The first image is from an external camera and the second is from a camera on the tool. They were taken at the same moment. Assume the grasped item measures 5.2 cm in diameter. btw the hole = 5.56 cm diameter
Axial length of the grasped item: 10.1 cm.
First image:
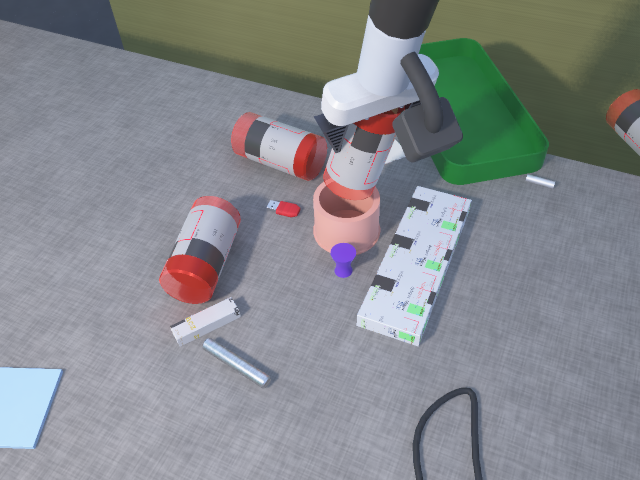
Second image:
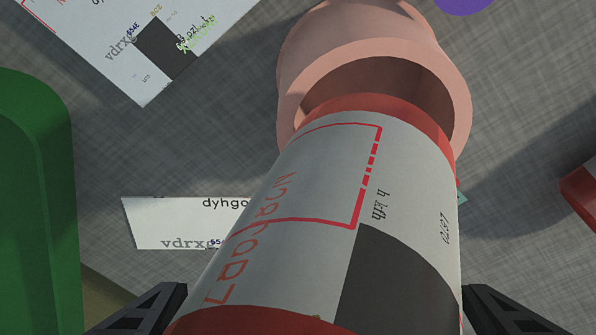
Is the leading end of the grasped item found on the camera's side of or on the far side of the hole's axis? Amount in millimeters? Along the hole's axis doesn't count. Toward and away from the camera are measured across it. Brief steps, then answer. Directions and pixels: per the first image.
The first image: leading end at [348, 183], hole at [346, 198]
The second image: leading end at [368, 166], hole at [372, 133]
Let g be the gap along the axis, d the offset away from the first image's camera, and s the offset to the right in the first image
s ≈ 1.5 mm
In the first image it looks 14.0 mm out along the axis: 0.71 g + 0.71 d = 14.0
In the second image it looks -4.1 mm across the axis (right is positive): -0.74 d - 0.68 s = -4.1
Solving: g = 15.6 mm, d = 4.2 mm
So: Far side, 4.2 mm
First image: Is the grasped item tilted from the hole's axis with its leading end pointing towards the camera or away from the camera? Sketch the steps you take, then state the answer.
Leading end at [348, 183]
50 mm back along its center line: [362, 143]
If it were straight, that would be at [347, 144]
The difference has a component of 2.7 px away from the camera
At about 0.7 px/mm, that's 2.7 / 0.7 = 3.9 mm
Its rear end leans asin(3.9 / 50) = 4° that way, so its leading end points towards the camera
So: Towards
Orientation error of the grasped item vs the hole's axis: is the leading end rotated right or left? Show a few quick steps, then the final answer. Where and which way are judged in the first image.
Leading end at [348, 183]
50 mm back along its center line: [362, 143]
If it were straight, that would be at [347, 144]
The difference has a component of 15.1 px right
At about 1.07 px/mm, that's 15.1 / 1.07 = 14.1 mm
Its rear end leans asin(14.1 / 50) = 16° that way, so its leading end points left
So: Left
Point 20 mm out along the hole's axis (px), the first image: [346, 183]
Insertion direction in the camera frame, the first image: [0.04, 0.66, 0.75]
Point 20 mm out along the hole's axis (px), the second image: [382, 167]
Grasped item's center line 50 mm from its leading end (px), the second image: [336, 280]
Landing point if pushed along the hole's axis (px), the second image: [362, 140]
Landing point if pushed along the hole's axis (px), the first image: [348, 195]
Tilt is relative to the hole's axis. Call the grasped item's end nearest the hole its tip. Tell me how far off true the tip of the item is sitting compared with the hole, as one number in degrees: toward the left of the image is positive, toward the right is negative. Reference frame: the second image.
-15°
